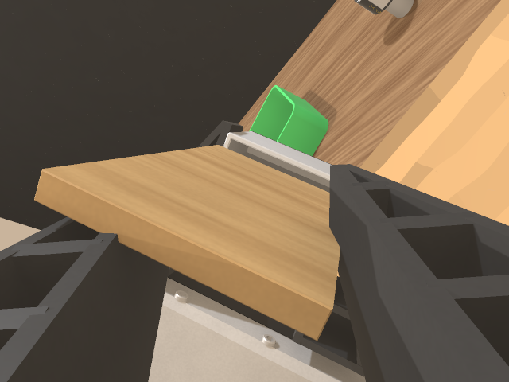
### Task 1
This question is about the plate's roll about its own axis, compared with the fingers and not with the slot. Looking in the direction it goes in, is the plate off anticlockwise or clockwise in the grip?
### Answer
clockwise
